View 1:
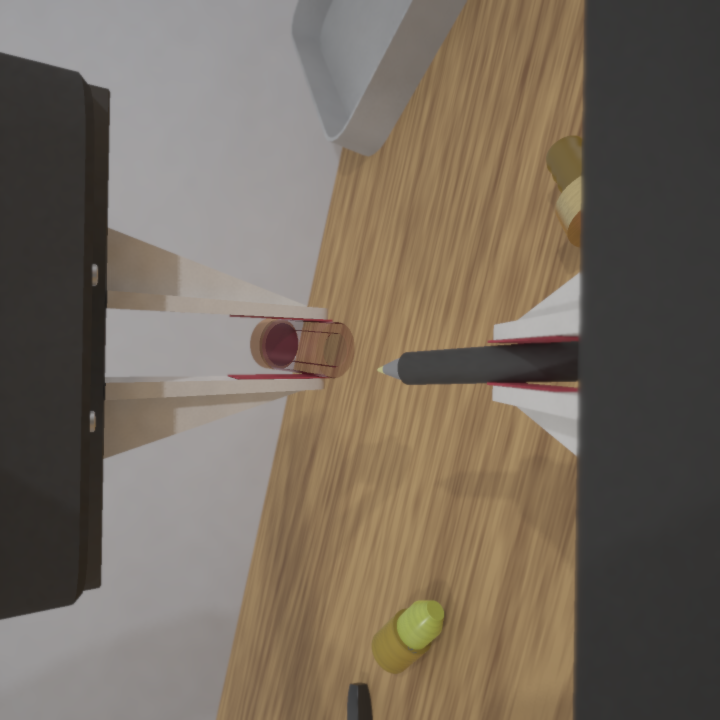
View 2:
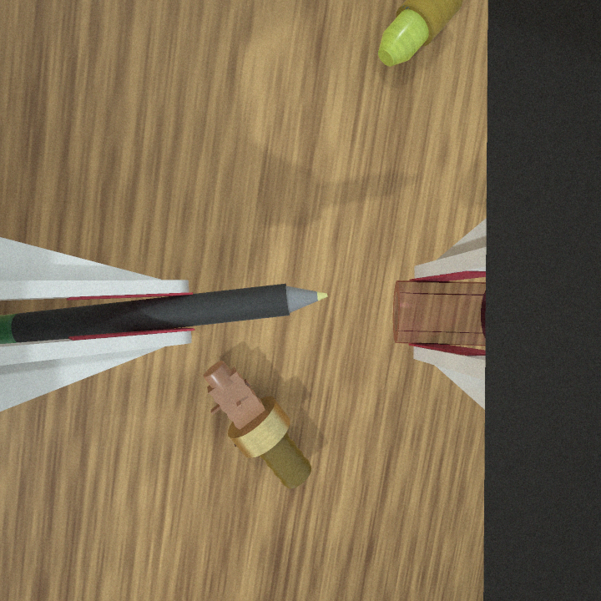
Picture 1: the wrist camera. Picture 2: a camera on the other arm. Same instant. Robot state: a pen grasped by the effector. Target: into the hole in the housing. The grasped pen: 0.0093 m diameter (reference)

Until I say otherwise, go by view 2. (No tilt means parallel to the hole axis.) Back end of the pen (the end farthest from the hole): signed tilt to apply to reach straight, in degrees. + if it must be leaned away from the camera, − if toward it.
4.6°

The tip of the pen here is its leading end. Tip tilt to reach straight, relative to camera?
4.6° toward the camera.

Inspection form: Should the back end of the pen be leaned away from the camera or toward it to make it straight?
The back end should be leaned 4.6° away from the camera.

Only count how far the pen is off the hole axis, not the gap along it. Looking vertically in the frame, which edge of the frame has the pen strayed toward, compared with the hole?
The top edge

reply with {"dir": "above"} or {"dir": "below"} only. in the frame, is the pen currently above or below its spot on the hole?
{"dir": "above"}

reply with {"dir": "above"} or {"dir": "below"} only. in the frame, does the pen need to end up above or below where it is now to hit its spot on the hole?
{"dir": "below"}

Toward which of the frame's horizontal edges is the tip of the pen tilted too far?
Toward the top edge

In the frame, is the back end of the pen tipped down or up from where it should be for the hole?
down

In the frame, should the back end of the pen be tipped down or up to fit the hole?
up

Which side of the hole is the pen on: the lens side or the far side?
the lens side

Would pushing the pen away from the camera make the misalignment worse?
No

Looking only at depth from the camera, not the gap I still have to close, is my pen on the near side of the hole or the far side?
It's on the near side.
